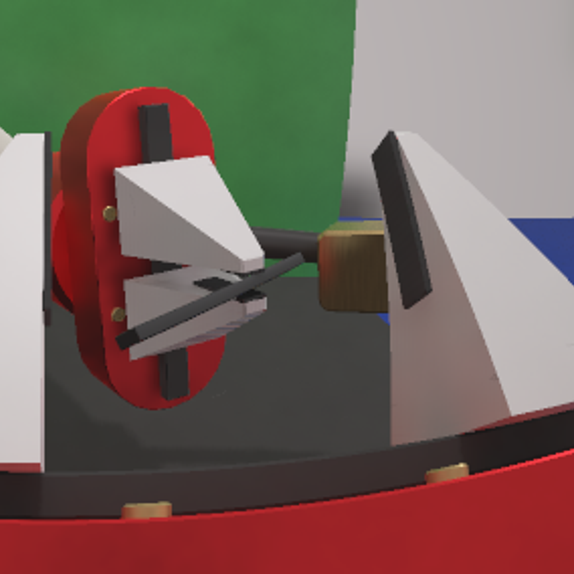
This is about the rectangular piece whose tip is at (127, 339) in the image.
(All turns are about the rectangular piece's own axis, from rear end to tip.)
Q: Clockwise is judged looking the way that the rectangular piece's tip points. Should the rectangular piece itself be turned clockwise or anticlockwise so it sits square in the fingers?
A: Anticlockwise
